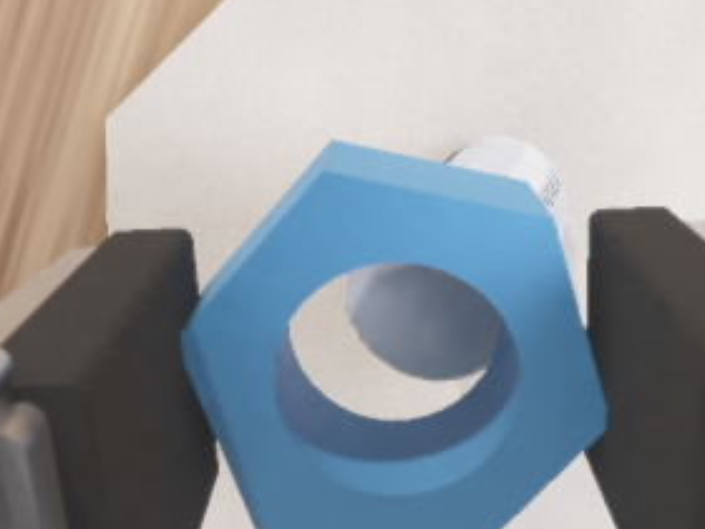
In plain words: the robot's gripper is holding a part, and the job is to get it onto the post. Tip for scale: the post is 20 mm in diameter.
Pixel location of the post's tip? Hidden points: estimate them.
(432, 292)

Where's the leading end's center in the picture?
(394, 322)

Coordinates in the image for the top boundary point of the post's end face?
(433, 202)

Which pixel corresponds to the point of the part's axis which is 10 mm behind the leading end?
(396, 356)

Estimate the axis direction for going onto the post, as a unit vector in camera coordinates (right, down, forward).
[0.21, -0.34, 0.92]

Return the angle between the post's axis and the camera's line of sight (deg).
18.2

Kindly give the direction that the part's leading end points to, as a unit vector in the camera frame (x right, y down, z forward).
[-0.03, -0.36, 0.93]

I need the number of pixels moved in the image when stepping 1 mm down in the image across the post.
9.7

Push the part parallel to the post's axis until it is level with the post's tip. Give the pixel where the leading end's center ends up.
(404, 310)

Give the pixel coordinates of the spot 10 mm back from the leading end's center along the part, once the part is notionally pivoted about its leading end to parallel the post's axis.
(369, 353)

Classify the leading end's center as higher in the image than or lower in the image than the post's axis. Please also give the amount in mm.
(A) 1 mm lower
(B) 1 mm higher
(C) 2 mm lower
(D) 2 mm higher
C

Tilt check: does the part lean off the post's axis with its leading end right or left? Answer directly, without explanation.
Left

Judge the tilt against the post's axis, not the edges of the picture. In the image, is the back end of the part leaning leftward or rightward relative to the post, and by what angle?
Rightward, 13.7°
